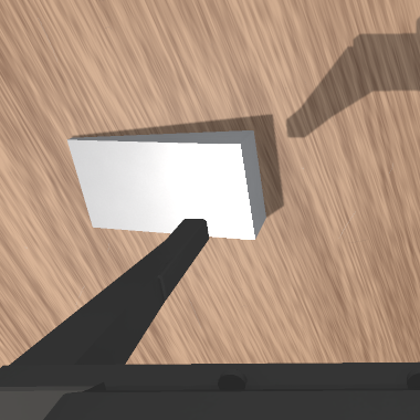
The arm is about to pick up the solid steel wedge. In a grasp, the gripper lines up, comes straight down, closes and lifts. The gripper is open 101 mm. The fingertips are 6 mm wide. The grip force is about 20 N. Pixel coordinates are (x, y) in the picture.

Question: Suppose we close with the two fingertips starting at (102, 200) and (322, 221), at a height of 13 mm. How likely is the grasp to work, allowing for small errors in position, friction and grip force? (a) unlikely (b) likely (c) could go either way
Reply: a
